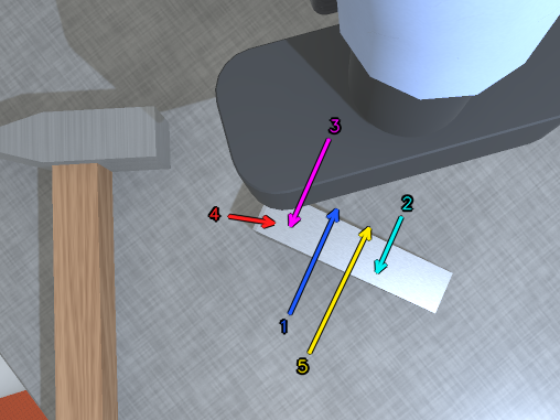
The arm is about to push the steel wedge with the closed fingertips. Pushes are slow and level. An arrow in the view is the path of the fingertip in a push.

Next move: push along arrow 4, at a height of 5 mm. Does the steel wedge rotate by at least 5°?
No.
